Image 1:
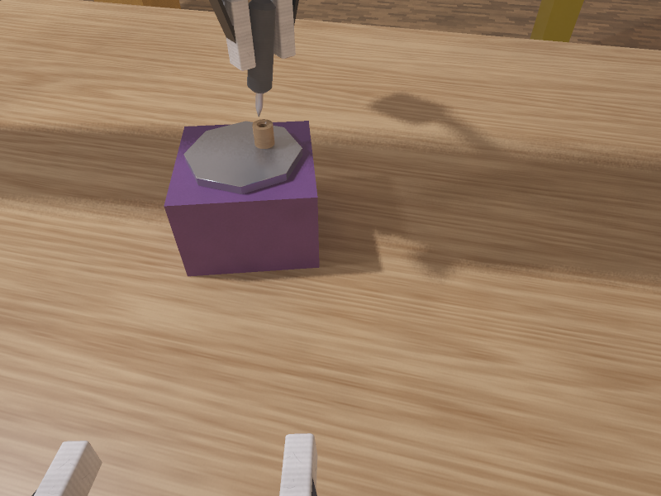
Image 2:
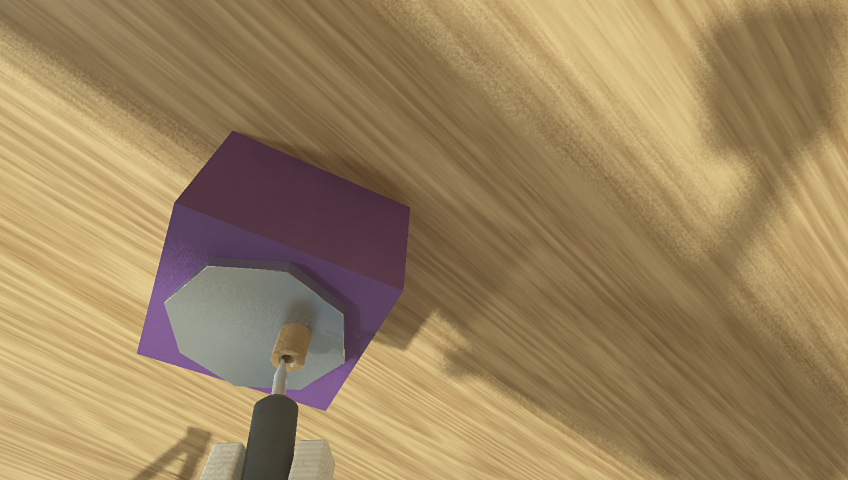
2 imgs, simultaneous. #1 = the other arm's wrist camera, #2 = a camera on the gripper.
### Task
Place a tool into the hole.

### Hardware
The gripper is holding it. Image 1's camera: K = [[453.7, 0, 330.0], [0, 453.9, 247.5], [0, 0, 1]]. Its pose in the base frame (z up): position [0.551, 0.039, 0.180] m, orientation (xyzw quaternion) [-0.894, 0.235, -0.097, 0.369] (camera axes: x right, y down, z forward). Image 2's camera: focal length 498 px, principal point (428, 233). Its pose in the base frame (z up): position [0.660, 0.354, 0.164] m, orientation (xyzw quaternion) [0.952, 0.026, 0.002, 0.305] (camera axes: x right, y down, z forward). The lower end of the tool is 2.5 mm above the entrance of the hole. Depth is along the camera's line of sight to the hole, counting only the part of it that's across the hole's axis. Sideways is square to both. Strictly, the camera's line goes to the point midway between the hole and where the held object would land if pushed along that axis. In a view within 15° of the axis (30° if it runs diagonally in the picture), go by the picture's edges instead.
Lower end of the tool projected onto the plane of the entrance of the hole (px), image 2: (285, 353)
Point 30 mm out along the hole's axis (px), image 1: (255, 64)
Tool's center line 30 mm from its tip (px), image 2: (269, 458)
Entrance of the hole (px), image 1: (262, 124)
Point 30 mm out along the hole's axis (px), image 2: (258, 454)
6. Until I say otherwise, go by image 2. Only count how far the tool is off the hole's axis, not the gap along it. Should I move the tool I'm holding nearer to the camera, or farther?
I should move it farther.
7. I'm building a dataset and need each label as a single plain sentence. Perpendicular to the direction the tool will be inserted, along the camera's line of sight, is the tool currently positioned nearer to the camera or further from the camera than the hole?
It is positioned nearer to the camera.
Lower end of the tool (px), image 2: (283, 359)
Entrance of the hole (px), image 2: (287, 361)
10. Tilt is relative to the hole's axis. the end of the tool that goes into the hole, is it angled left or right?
left
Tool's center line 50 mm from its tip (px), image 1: (262, 9)
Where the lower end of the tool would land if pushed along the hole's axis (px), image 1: (259, 121)
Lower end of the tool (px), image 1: (258, 116)
